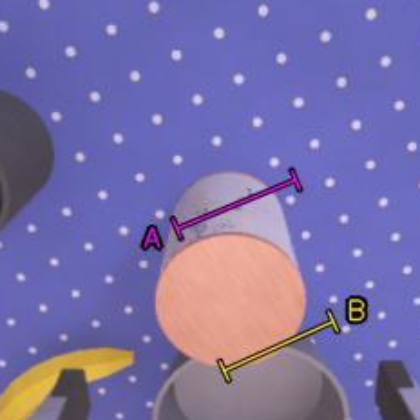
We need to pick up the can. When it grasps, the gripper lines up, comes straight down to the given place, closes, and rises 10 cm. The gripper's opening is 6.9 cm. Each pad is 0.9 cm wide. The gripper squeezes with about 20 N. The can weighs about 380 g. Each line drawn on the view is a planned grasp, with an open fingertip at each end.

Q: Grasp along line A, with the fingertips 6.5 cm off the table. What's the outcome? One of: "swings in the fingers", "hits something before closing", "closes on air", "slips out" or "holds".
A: hits something before closing
